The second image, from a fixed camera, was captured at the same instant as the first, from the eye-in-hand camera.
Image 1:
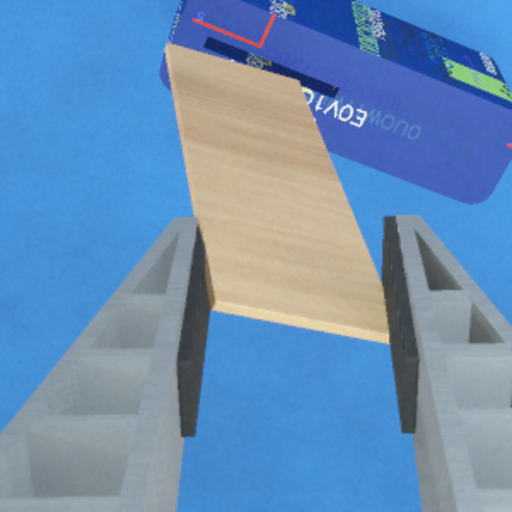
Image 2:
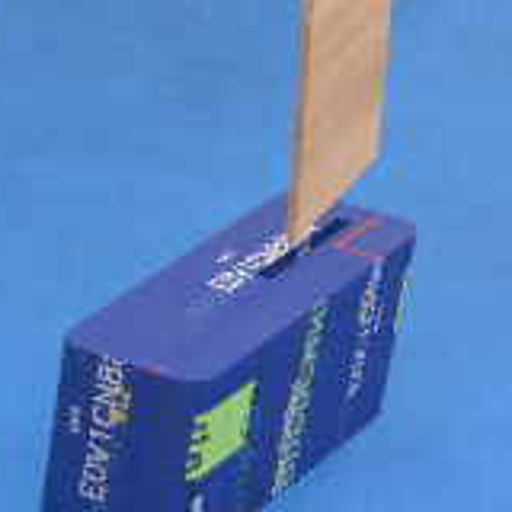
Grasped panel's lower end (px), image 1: (233, 65)
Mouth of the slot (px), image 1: (272, 68)
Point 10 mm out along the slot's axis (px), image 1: (271, 83)
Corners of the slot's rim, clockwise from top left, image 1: (208, 36), (339, 88), (334, 99), (203, 47)
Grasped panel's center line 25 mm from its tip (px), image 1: (247, 114)
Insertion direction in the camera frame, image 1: [-0.04, -0.37, 0.93]
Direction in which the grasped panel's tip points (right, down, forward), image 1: [-0.22, -0.45, 0.87]
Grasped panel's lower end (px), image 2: (331, 198)
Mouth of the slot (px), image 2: (304, 248)
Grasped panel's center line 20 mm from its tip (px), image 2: (339, 110)
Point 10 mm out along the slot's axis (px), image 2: (313, 200)
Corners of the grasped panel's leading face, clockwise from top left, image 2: (367, 154), (377, 157), (295, 244), (285, 241)
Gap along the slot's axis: 7.0 mm
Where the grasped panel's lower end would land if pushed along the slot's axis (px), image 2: (325, 231)
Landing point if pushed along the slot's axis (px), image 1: (234, 54)
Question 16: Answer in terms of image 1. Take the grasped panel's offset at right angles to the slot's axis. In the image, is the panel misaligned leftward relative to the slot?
Yes
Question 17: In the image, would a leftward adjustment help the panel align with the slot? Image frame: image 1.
No
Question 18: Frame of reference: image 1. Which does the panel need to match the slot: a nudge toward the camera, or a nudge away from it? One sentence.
It needs a nudge away from the camera.
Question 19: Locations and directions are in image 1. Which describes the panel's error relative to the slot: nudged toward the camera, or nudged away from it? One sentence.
It's nudged toward the camera.
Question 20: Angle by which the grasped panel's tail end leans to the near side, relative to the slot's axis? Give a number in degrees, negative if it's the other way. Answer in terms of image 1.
-4.5
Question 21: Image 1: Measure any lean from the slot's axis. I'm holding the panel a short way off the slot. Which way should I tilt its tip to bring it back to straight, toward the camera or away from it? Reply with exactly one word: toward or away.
away
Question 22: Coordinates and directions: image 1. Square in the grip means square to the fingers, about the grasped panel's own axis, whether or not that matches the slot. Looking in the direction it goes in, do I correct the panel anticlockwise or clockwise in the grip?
anticlockwise
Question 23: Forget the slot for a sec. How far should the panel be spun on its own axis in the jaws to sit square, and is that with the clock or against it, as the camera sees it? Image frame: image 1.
23.7 degrees against the clock
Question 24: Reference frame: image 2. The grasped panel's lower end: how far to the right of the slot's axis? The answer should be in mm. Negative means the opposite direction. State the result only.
3.6
